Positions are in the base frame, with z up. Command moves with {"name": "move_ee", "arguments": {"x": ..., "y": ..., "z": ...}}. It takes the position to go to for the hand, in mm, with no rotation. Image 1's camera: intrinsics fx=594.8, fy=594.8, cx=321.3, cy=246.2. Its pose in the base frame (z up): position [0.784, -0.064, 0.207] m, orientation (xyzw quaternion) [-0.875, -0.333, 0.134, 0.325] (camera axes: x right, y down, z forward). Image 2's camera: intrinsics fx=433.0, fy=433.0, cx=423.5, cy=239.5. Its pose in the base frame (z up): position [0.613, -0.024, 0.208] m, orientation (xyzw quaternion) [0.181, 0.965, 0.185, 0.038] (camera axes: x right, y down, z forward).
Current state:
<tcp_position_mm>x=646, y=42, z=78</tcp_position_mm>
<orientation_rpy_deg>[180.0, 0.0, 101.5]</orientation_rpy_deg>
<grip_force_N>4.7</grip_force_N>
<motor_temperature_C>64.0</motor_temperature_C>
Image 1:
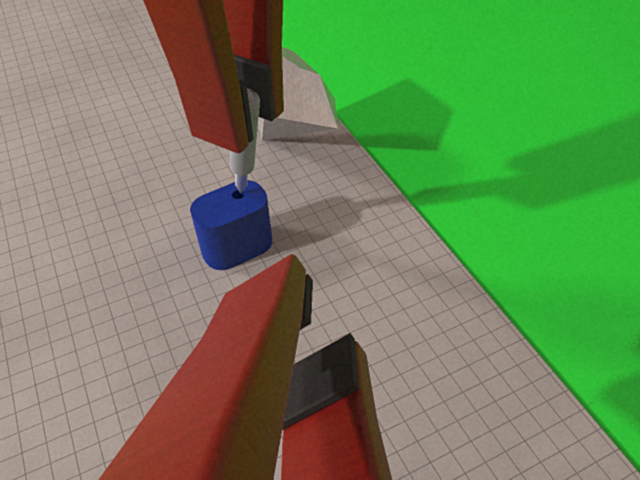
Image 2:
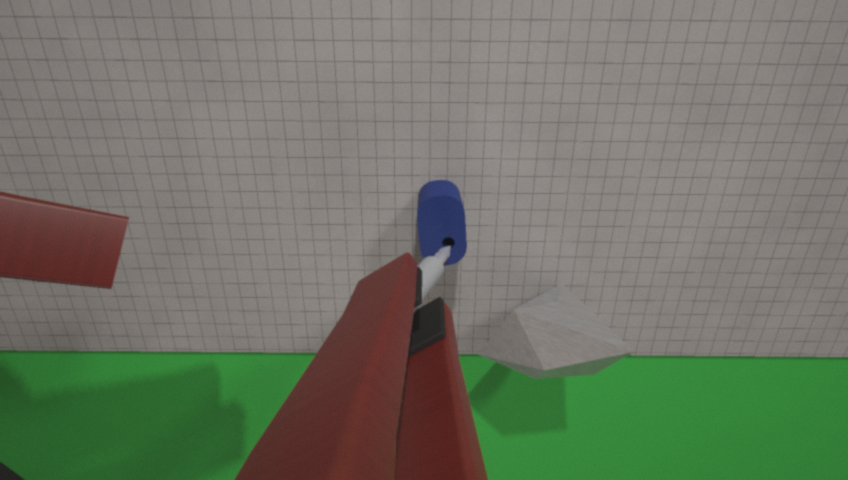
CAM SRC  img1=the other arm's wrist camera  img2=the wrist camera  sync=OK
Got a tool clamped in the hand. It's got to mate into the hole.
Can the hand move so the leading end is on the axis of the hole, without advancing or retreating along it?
{"name": "move_ee", "arguments": {"x": 646, "y": 40, "z": 78}}
